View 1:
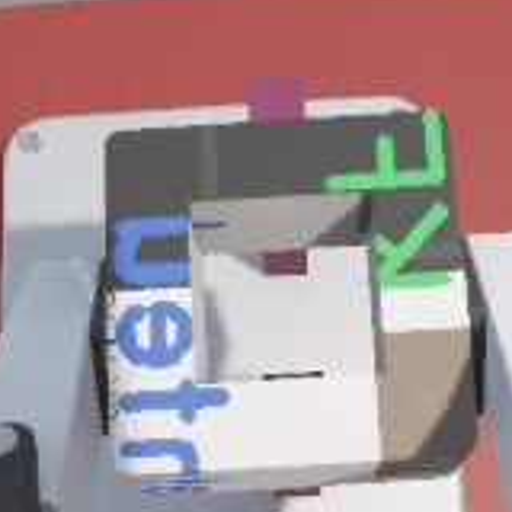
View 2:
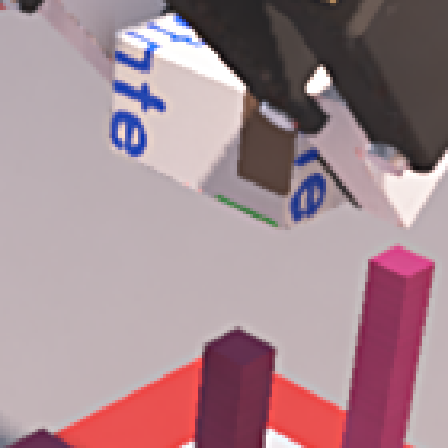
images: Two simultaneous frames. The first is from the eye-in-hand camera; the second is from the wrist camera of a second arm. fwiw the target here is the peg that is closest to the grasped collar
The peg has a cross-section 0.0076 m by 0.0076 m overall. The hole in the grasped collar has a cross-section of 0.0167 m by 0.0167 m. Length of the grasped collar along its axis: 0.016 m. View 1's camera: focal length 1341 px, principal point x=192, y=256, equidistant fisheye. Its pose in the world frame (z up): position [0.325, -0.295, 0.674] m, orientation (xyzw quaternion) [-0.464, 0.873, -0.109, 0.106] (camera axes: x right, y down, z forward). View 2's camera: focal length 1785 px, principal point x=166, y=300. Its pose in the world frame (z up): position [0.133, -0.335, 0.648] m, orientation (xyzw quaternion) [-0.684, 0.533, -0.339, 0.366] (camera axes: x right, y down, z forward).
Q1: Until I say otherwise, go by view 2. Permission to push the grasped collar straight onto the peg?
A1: Yes. It's lined up and straight, so guide it straight on.
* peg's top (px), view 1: x=294, y=403
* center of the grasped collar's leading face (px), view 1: x=288, y=330
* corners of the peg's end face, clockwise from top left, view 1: x=261, y=374, x=323, y=371, x=327, y=432, x=264, y=436
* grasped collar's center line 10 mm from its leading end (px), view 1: x=286, y=304
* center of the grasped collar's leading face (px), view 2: x=268, y=155
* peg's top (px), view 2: x=240, y=346
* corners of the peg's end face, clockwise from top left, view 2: x=203, y=344, x=237, y=326, x=277, y=347, x=242, y=366
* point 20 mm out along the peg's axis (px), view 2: x=253, y=223
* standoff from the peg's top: 30 mm
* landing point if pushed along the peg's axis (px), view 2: x=248, y=341
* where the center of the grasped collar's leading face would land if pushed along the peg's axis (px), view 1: x=291, y=387
